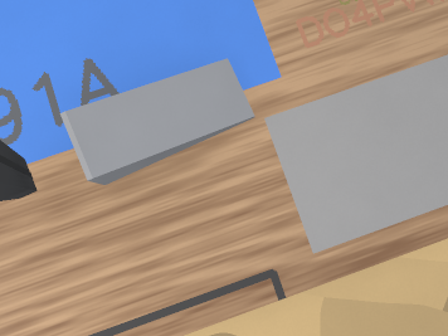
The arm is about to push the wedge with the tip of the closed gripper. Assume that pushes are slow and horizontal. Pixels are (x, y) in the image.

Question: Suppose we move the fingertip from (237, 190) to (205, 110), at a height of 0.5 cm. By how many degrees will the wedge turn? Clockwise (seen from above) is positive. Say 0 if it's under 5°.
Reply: -24
